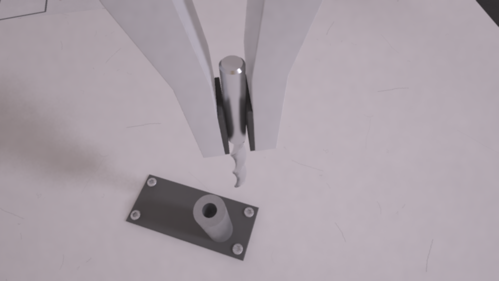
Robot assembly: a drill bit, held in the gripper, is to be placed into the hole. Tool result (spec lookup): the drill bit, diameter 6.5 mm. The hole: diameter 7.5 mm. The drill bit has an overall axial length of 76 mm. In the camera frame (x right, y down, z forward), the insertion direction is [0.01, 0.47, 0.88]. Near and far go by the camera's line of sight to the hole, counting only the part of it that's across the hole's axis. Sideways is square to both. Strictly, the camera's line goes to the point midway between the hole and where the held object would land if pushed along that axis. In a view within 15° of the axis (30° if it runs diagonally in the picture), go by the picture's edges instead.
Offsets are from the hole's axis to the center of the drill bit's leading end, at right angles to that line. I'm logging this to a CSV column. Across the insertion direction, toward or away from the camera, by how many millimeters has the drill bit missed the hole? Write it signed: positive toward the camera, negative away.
-4.0
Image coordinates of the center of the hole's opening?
(209, 210)
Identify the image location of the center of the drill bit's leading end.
(239, 183)
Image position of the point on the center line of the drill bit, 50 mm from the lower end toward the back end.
(236, 123)
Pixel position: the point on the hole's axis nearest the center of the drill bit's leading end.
(205, 203)
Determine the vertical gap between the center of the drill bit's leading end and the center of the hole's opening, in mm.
12.2 mm
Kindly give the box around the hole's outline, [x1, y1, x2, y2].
[202, 202, 217, 217]
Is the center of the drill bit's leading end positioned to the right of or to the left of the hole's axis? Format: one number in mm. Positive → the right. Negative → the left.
+18.0
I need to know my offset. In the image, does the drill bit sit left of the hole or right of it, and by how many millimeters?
Right of it, 18.0 mm
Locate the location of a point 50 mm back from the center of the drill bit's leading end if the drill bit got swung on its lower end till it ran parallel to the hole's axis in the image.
(232, 130)
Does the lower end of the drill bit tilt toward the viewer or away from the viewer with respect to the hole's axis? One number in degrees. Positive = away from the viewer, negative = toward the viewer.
-2
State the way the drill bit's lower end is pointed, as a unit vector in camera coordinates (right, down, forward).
[0.00, 0.51, 0.86]
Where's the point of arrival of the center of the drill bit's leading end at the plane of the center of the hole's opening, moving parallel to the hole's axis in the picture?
(241, 190)
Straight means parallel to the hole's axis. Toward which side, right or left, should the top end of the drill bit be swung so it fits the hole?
left
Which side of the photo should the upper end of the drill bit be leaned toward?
The left.
